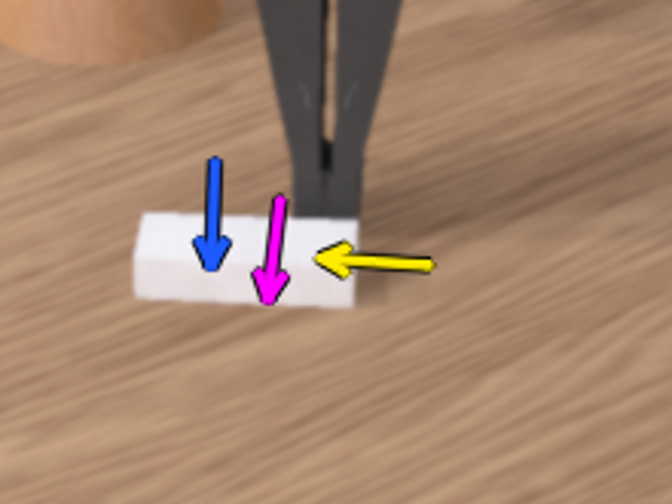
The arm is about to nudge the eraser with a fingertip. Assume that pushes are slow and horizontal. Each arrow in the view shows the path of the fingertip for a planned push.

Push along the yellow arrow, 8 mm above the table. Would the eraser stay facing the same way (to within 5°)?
Yes.
